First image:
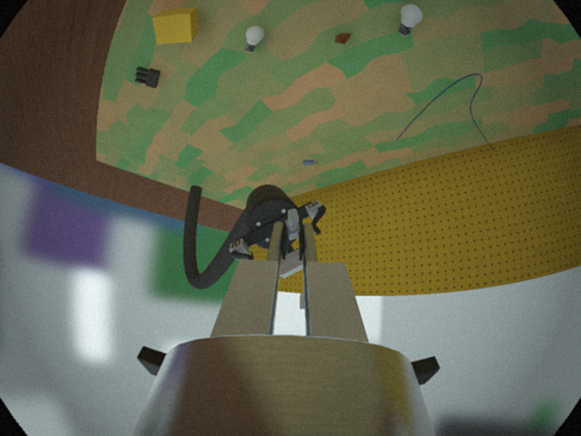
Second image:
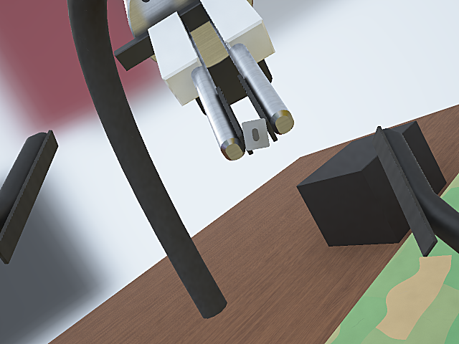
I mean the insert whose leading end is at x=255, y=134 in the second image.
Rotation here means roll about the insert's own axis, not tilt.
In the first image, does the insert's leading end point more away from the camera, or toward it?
away
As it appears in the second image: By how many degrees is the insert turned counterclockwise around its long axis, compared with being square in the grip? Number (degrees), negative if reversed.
-18.4
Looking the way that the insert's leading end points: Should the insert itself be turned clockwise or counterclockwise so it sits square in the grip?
clockwise
